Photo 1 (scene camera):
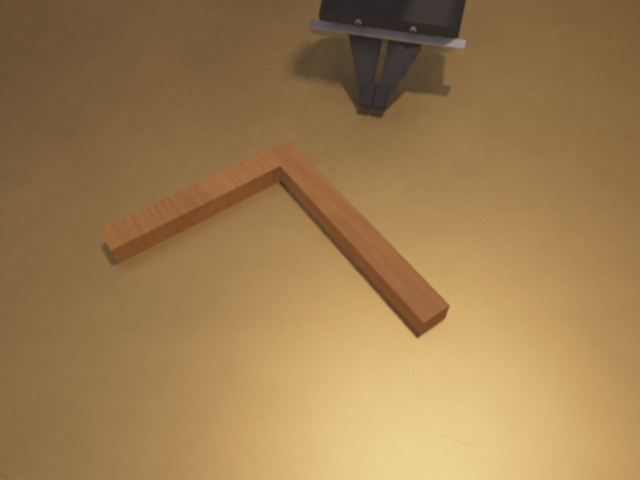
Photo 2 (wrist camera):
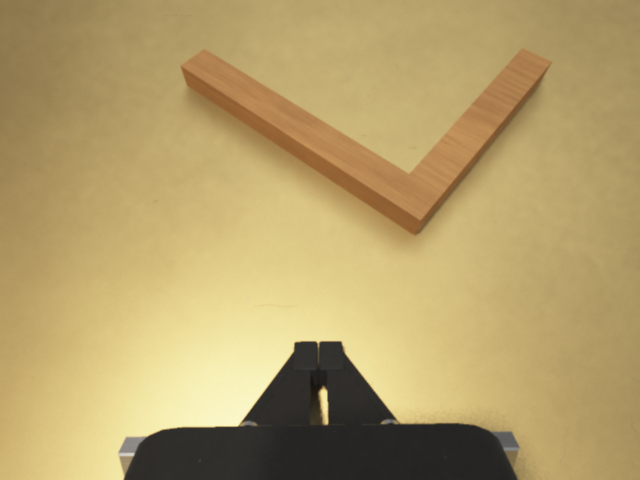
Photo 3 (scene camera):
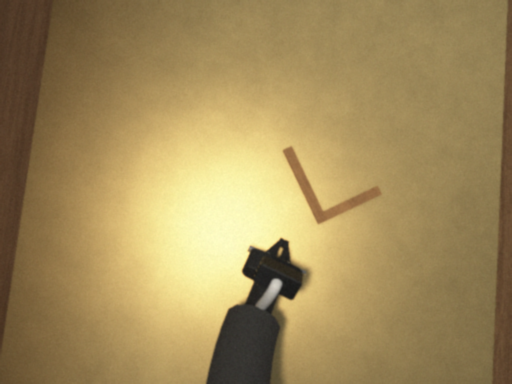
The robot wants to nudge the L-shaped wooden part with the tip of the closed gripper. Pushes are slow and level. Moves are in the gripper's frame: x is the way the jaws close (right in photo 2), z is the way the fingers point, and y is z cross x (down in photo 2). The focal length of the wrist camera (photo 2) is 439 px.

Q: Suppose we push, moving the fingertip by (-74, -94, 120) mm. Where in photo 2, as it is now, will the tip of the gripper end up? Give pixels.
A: (171, 56)

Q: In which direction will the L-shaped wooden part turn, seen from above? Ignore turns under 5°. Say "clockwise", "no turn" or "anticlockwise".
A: no turn

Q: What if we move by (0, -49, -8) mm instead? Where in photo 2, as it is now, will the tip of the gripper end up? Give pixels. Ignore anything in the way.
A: (317, 227)

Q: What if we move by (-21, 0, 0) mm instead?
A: (257, 349)
